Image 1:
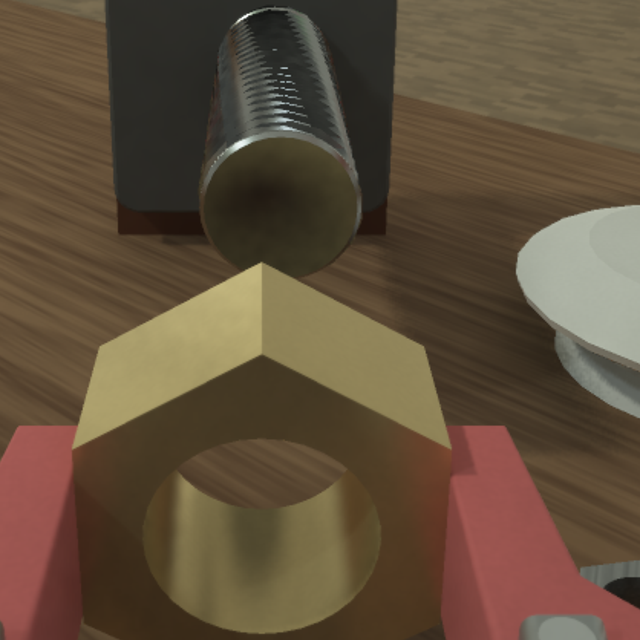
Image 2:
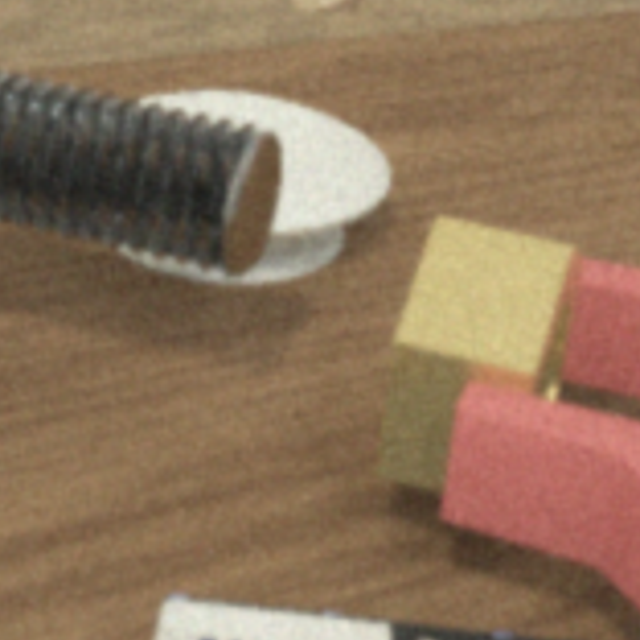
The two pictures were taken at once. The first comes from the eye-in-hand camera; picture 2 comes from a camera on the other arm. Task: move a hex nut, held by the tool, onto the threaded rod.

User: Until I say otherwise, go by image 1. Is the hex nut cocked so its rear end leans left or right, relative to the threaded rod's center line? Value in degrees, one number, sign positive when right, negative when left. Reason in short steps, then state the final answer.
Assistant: Leading end at x=261, y=424
20 mm back along its center line: x=261, y=537
If it were straight, that would be at x=261, y=537
The difference has a component of 0.0 px right
At about 9.54 px/mm, that's 0.0 / 9.54 = 0.0 mm
Its rear end leans asin(0.0 / 20) = 0° that way
Answer: 0
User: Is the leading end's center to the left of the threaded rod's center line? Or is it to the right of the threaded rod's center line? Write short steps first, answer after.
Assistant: Leading end at x=261, y=424, threaded rod at x=280, y=209
Gap along the axis ≈ 28.0 mm
Pushed straight on, it lands at x=261, y=312
Its miss has a component of 20.6 px left
Scale that way ≈ 6.95 px/mm
Offset = 20.6 / 6.95 = 3.0 mm
Answer: Left
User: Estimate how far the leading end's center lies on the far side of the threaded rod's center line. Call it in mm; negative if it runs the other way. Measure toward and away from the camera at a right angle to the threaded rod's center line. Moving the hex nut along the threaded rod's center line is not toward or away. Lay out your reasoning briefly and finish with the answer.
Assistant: Image 1: leading end at x=261, y=424, threaded rod at x=280, y=209
Image 2: leading end at x=418, y=348, threaded rod at x=259, y=204
Let g be the gap along the axis, d the offset away from image 1's camera, and s the offset to the right in image 1
s ≈ -3.0 mm
In image 1 it looks 26.1 mm out along the axis: 0.4 g + 0.92 d + 0.02 s = 26.1
In image 2 it looks 28.2 mm out along the axis: 0.96 g + 0.13 d + 0.25 s = 28.2
Solving: g = 28.0 mm, d = 16.3 mm
Answer: 16.3
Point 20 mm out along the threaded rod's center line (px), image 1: x=283, y=274
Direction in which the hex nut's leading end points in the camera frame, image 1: [0.00, -0.33, 0.94]
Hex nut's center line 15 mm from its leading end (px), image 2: x=514, y=372
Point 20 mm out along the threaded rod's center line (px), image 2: x=384, y=232
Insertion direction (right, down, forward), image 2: [-0.95, -0.21, 0.21]
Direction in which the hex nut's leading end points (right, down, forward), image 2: [-0.95, -0.21, 0.21]
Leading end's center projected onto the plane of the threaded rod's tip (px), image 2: x=245, y=307
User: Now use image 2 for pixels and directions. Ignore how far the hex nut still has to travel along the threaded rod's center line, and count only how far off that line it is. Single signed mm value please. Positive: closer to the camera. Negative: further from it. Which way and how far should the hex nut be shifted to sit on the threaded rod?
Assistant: 5.2
